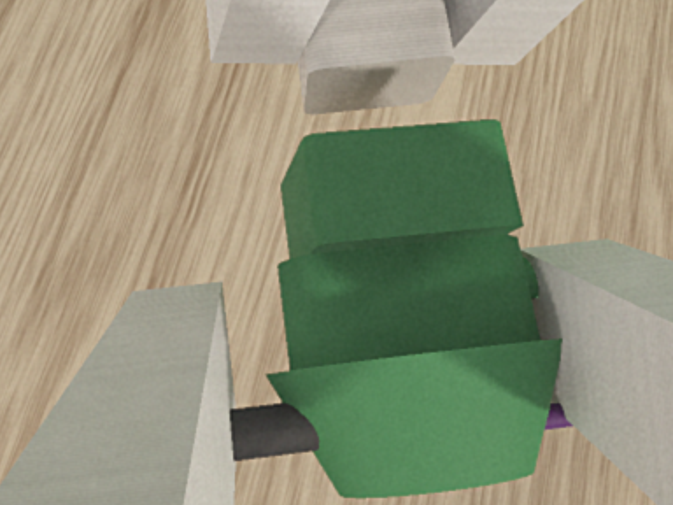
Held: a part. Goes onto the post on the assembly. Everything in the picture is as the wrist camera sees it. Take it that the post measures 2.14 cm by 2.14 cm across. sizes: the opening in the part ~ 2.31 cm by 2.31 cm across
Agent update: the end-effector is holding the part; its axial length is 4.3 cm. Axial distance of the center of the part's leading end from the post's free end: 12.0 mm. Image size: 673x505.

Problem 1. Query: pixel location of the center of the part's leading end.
[380, 155]
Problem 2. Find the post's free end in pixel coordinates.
[374, 87]
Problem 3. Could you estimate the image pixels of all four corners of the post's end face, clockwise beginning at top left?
[307, 70], [458, 54], [430, 102], [303, 115]
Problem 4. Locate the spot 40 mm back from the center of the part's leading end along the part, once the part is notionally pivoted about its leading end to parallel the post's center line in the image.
[426, 455]
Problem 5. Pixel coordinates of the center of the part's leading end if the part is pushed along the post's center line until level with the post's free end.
[369, 77]
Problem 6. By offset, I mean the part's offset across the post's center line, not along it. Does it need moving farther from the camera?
Yes.
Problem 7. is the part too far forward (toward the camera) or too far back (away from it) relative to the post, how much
too far forward, 5.2 mm
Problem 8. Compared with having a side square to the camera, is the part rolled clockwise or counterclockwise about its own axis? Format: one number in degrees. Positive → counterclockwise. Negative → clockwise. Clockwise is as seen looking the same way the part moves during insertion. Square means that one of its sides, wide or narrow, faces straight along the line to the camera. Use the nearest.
-16
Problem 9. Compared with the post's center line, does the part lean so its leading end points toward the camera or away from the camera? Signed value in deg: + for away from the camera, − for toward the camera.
+1
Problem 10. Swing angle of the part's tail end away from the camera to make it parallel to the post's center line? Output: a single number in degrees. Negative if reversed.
+1
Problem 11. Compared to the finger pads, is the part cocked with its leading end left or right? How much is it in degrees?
0°
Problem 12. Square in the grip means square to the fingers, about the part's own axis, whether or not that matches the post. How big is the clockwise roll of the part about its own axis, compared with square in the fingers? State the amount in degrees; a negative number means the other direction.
+7
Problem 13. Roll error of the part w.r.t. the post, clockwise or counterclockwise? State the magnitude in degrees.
clockwise, 7°
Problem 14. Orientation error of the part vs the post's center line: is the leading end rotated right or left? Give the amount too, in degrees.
left, 1°
